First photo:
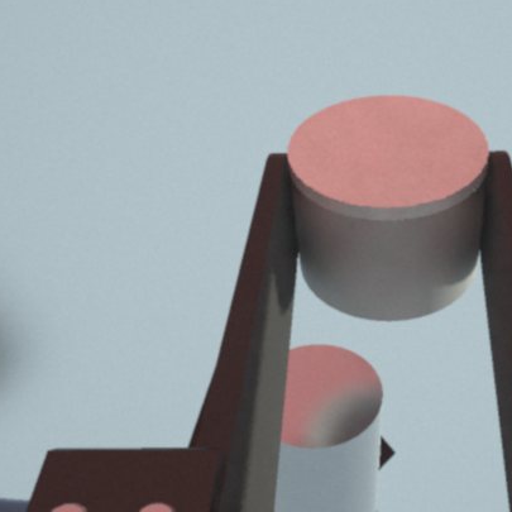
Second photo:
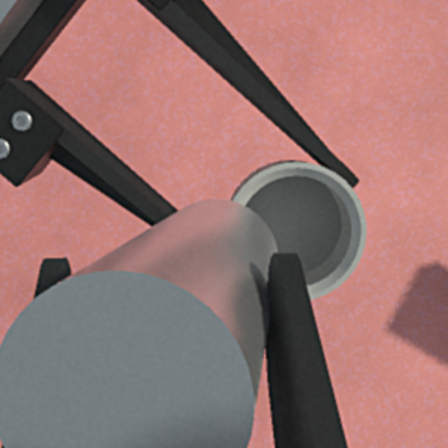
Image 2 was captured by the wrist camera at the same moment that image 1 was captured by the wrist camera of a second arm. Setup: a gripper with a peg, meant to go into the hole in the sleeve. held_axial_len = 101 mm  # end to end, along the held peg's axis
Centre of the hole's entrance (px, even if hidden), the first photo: [388, 255]
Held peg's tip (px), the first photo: [316, 392]
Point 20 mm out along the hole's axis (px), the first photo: [389, 329]
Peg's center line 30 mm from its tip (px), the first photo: [318, 484]
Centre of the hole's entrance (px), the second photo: [294, 233]
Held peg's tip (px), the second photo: [215, 261]
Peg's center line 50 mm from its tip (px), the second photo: [185, 305]
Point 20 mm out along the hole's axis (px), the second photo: [301, 243]
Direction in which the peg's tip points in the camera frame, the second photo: [0.19, -0.21, 0.96]
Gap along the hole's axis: 25.2 mm
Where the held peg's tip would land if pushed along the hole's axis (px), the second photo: [217, 247]
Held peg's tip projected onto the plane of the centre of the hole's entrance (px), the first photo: [306, 300]
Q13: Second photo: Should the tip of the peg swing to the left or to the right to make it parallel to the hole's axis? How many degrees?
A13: Left, 4.4°
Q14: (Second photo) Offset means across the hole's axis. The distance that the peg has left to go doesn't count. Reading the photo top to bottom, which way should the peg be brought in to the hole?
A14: Toward the top
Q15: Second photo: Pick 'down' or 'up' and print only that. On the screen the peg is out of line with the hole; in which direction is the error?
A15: down
